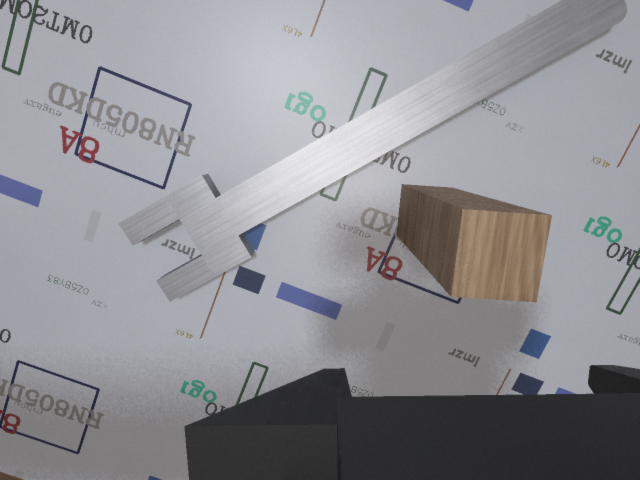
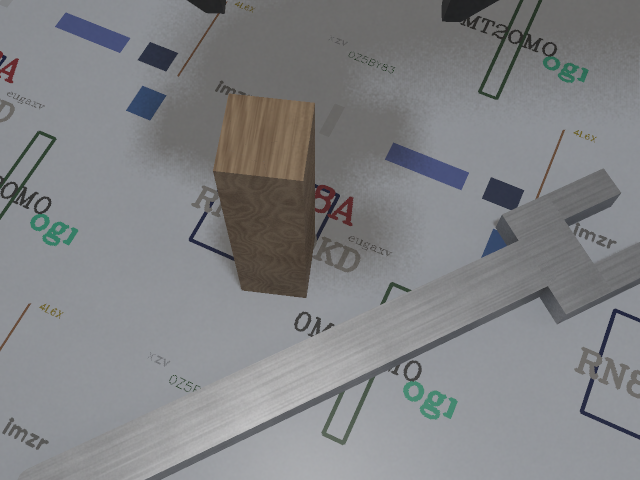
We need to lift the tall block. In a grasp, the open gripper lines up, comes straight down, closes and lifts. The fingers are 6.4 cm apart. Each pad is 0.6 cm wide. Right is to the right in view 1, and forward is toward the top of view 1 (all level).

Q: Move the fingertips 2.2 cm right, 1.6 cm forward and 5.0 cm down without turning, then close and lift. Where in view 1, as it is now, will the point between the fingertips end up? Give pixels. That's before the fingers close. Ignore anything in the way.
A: [485, 266]

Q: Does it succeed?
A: Yes
